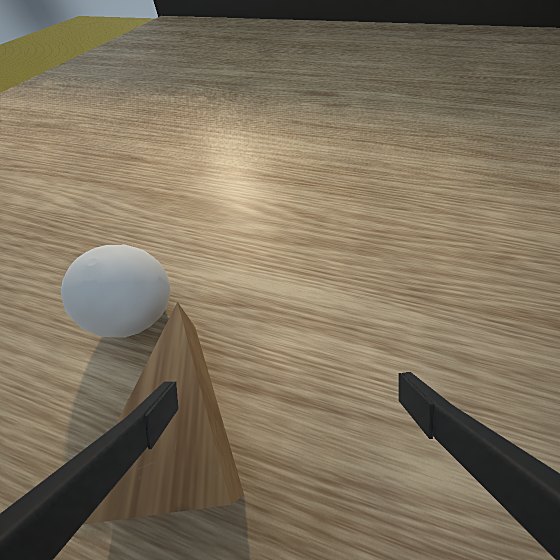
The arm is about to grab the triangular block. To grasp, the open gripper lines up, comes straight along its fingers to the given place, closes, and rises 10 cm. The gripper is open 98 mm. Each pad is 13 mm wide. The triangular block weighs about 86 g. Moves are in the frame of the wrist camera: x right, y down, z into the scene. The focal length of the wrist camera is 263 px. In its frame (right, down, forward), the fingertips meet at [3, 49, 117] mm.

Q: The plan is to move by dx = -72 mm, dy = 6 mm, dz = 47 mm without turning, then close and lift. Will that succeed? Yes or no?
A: Yes
